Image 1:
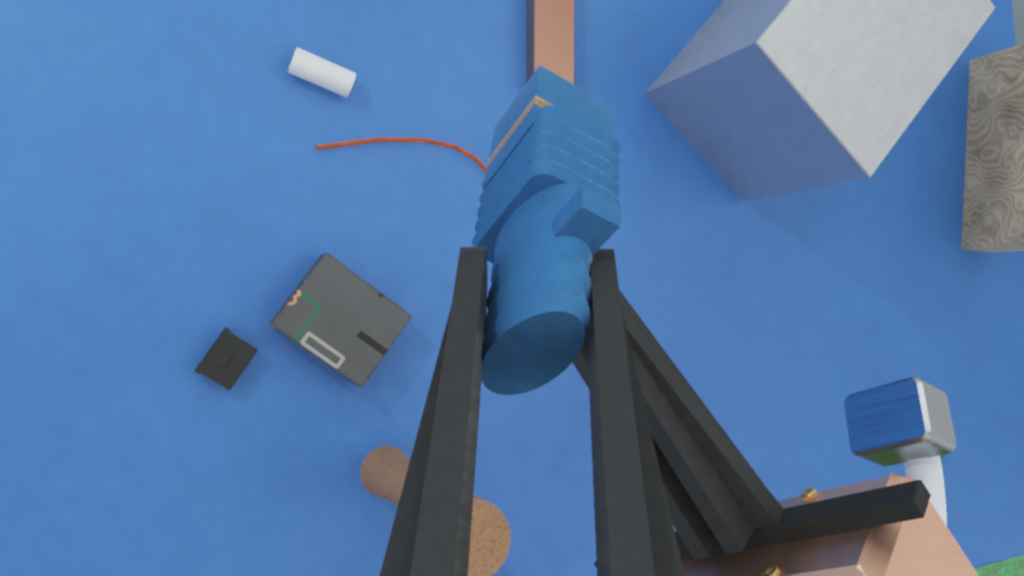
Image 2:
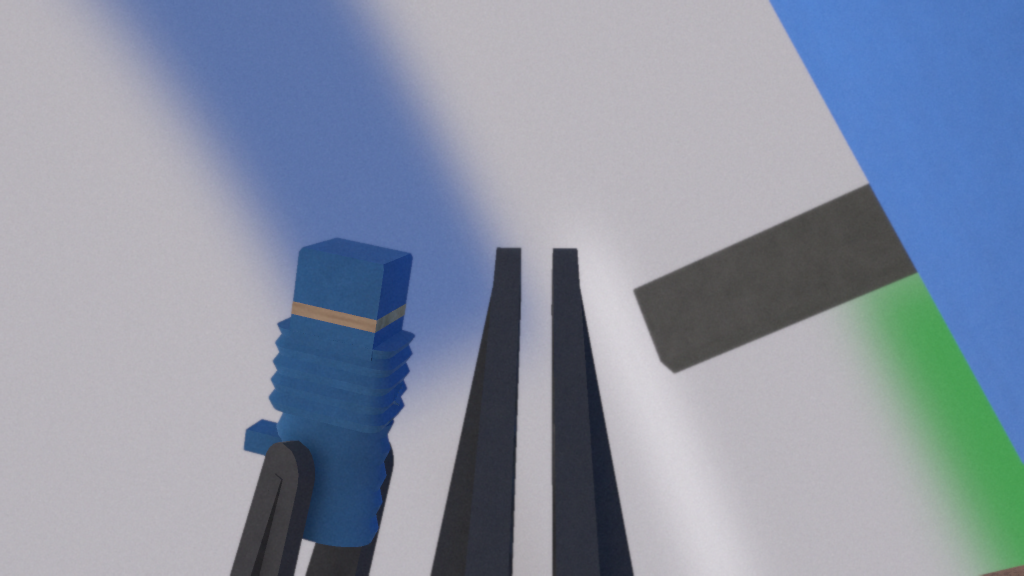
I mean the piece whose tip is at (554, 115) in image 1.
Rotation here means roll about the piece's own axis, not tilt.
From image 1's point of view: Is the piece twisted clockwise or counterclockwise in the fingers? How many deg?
31° clockwise
